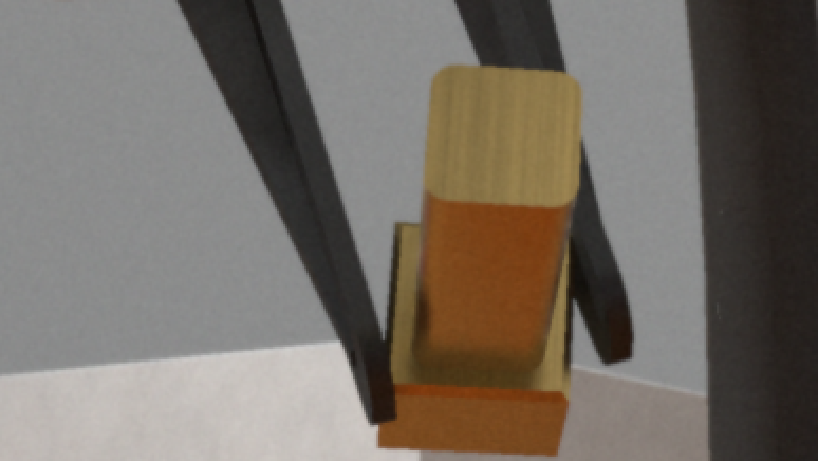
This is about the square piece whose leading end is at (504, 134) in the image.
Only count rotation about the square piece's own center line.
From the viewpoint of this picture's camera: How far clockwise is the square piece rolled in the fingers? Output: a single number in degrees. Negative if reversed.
+18

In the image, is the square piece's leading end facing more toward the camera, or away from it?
Toward
